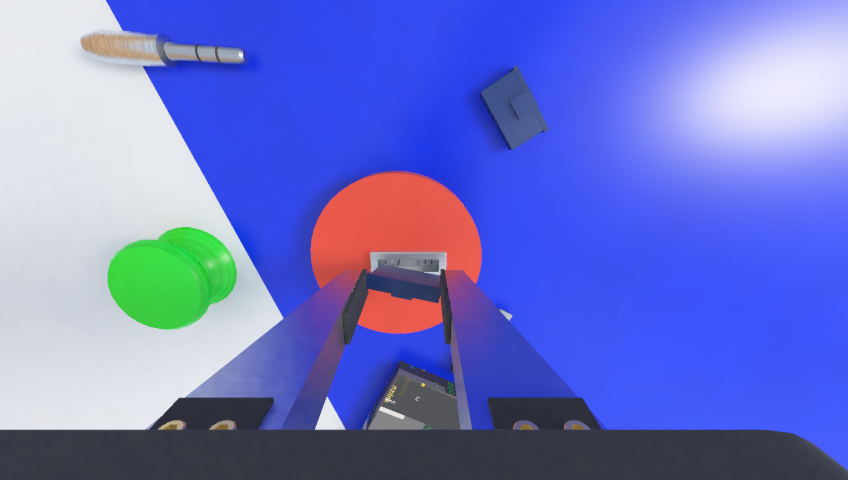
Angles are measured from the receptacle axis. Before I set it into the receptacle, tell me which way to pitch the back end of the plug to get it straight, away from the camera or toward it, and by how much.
Away from the camera by 7°
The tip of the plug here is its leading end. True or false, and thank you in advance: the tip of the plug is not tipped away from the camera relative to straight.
False
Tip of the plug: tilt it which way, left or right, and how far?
9° to the left
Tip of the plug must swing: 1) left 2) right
1
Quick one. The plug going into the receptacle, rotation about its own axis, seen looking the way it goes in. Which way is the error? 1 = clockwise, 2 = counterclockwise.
1
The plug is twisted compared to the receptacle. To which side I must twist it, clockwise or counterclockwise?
Counterclockwise
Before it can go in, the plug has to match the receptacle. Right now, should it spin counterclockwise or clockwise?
counterclockwise
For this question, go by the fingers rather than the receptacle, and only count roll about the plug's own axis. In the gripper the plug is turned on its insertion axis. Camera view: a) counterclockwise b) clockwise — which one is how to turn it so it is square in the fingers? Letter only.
a
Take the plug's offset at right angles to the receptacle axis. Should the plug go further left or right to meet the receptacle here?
left
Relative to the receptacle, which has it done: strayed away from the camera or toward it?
away
